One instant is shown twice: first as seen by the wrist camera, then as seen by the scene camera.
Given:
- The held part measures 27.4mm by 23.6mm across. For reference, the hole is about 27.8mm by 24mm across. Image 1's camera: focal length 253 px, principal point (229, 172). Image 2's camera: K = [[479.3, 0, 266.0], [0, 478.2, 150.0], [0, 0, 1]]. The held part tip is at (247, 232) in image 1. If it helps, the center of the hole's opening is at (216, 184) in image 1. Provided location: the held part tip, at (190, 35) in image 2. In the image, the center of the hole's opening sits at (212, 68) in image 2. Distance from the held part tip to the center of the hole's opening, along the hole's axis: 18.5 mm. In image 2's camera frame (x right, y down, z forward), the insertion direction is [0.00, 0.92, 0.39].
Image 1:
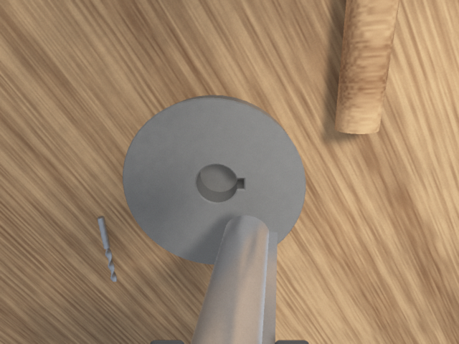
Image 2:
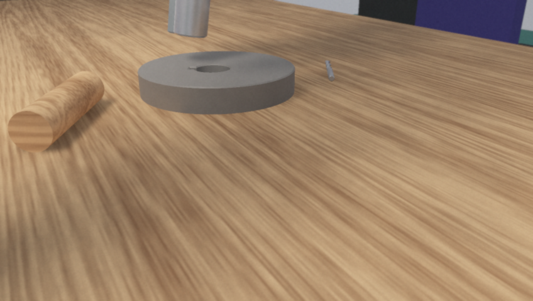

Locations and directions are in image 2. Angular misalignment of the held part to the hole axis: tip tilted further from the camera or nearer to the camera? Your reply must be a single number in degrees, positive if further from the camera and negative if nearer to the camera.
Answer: -4
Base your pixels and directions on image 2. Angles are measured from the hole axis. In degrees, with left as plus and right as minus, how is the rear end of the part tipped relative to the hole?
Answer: -8°
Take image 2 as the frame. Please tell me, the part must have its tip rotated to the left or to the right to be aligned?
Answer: To the right.
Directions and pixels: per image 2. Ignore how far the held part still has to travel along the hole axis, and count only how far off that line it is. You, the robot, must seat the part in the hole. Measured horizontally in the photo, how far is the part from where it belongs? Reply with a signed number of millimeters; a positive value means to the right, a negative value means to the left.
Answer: -14 mm
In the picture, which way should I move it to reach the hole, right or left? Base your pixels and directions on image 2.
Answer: right
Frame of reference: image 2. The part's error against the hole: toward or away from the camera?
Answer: Away
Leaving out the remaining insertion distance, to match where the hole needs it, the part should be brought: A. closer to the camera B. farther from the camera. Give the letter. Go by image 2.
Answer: A
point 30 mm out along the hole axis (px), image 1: (209, 211)
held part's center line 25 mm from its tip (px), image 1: (240, 269)
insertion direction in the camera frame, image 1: [0.06, -0.37, 0.93]
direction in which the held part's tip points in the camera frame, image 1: [0.18, -0.45, 0.88]
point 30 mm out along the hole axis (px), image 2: (210, 22)
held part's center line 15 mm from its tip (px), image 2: (192, 13)
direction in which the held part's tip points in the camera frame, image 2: [-0.13, 0.94, 0.31]
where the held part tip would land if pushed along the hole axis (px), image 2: (191, 61)
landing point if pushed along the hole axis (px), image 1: (247, 213)
